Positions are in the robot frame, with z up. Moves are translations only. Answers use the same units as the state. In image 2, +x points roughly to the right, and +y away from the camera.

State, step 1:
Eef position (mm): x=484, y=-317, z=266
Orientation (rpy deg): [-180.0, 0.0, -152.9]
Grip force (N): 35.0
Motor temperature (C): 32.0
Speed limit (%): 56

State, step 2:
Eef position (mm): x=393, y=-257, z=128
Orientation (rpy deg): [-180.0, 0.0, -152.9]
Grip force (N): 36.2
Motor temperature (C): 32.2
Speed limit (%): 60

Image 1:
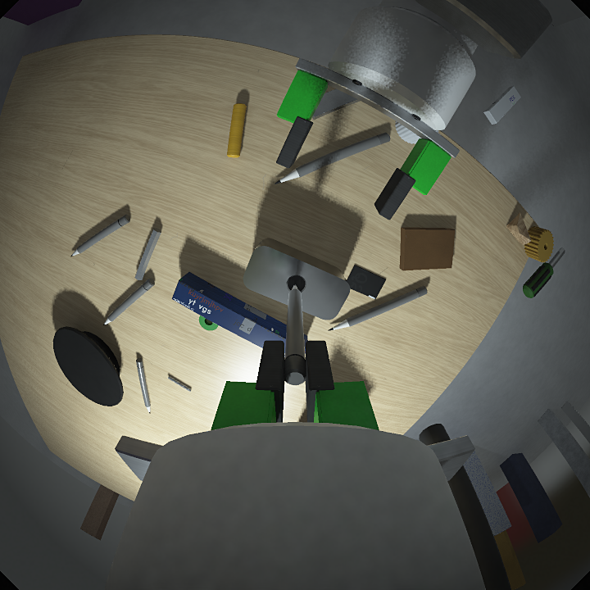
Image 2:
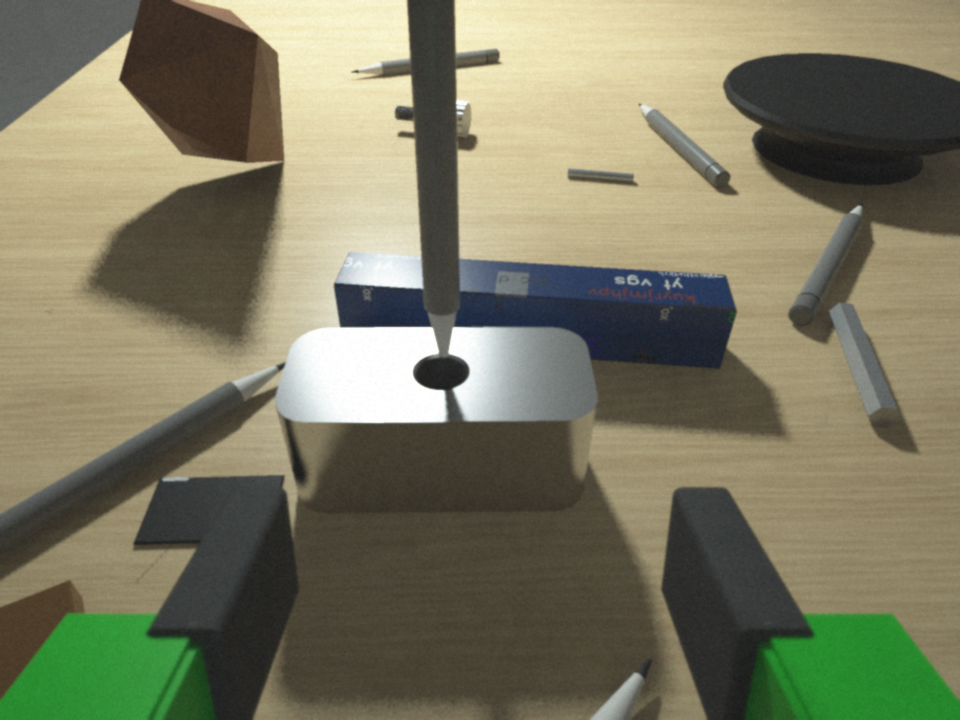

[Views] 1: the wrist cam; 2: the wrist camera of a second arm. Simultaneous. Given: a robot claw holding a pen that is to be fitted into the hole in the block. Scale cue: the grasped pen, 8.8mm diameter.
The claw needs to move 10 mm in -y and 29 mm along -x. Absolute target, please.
x=364, y=-267, z=128
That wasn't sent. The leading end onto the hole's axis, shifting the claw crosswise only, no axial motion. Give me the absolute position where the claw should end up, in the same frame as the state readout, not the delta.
x=392, y=-258, z=128
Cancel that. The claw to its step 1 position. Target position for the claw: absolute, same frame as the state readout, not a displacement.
x=484, y=-317, z=266
